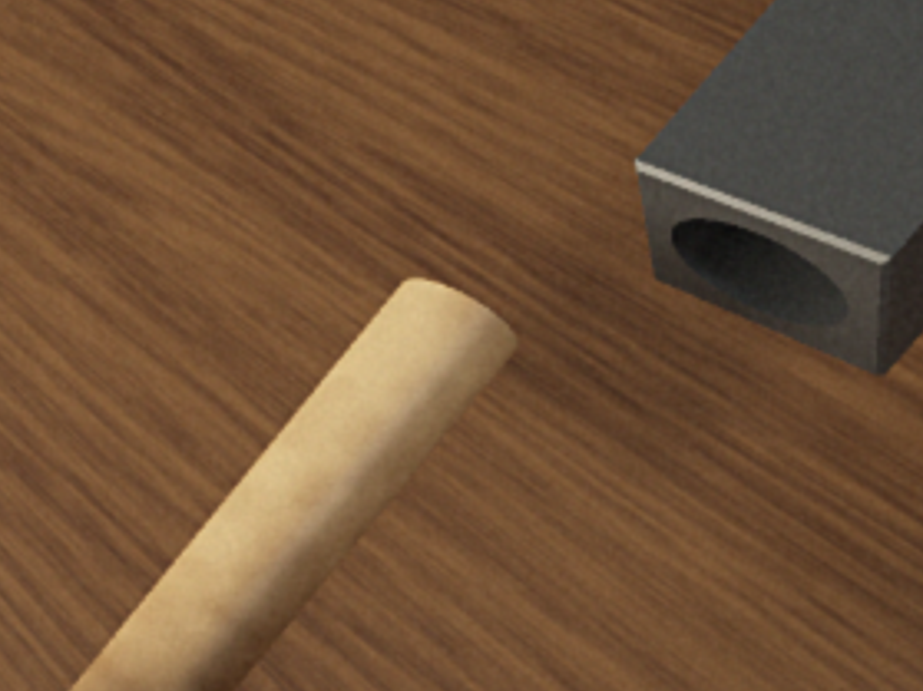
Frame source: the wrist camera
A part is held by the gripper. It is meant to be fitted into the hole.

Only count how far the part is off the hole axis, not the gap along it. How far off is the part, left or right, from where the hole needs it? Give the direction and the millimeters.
14.2 mm left
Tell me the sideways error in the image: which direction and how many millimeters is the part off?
Left, 14.2 mm
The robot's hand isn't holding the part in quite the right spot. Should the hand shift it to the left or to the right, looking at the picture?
It should shift it to the right.
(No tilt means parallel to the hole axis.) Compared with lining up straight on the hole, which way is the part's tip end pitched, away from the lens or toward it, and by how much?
Toward the lens, 2.9°
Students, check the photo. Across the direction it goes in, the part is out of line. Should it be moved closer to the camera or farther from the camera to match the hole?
Closer
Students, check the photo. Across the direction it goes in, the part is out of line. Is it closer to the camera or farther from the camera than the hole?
Farther
